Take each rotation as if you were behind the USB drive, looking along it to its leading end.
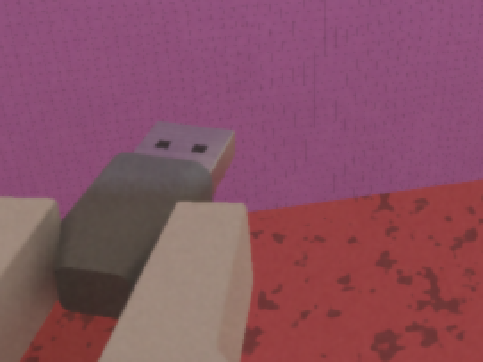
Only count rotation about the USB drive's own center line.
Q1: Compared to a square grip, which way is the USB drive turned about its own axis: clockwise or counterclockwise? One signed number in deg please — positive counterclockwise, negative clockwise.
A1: -4

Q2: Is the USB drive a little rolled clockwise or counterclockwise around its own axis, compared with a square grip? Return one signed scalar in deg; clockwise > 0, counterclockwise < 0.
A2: 4
